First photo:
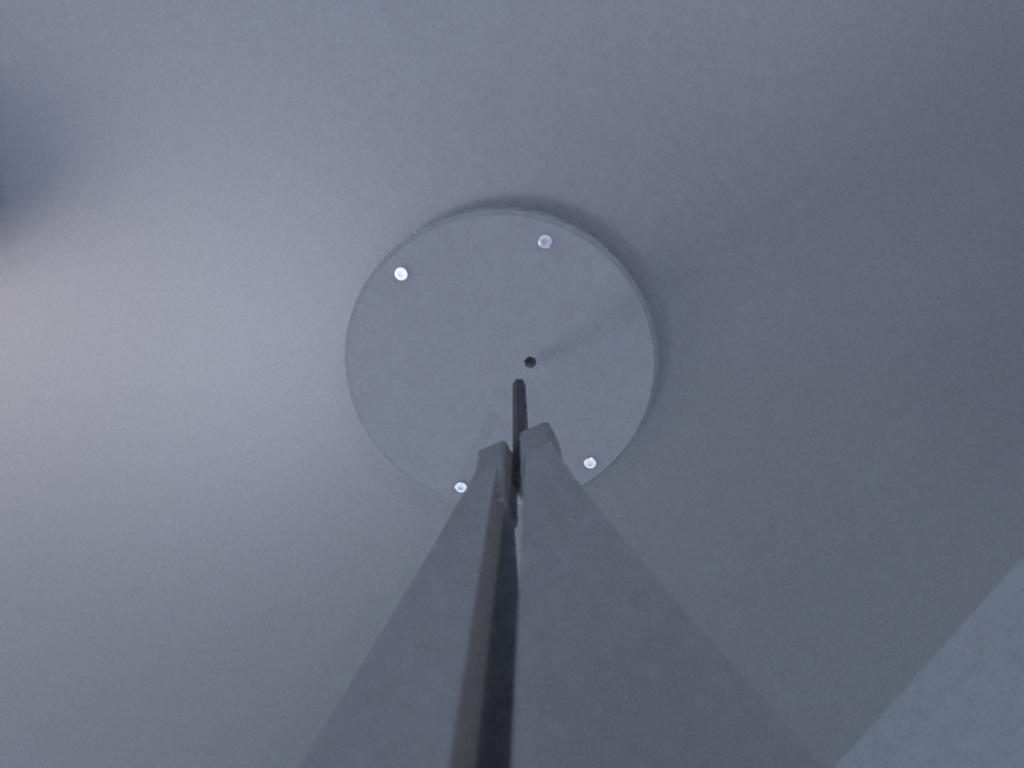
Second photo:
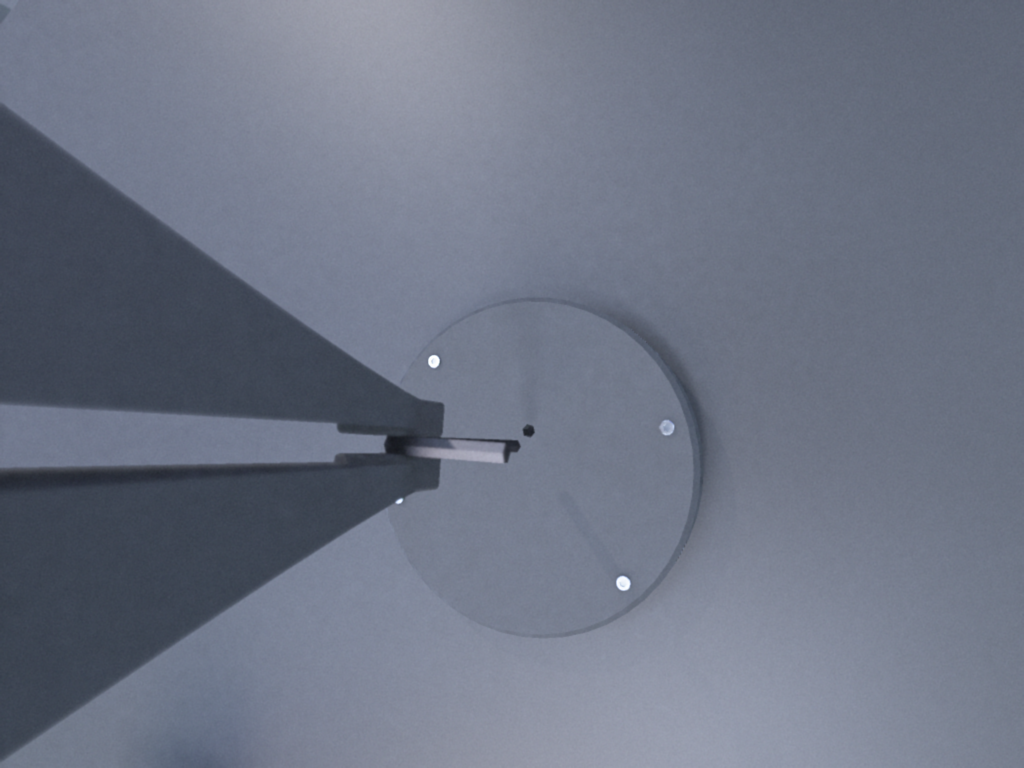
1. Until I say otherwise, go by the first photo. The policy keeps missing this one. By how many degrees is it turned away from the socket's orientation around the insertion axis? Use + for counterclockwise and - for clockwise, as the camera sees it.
13°

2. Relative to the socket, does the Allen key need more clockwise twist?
Yes.

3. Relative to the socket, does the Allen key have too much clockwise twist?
No.

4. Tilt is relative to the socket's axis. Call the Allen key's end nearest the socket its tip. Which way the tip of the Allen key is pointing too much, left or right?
It points too much to the left.

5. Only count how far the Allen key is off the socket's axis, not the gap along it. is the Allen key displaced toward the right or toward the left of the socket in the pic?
toward the left

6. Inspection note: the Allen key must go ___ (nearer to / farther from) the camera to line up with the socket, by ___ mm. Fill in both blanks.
Nearer to, 2.8 mm

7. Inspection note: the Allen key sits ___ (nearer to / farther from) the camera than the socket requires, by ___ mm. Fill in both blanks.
Farther from, 2.8 mm

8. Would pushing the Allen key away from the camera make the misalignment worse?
Yes
